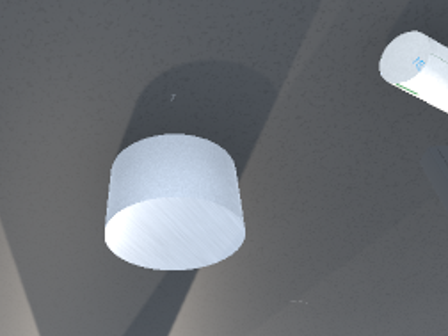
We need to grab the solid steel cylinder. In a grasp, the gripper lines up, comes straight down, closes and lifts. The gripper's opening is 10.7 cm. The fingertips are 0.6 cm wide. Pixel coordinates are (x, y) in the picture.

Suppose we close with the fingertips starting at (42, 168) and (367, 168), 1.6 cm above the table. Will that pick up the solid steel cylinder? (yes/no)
no
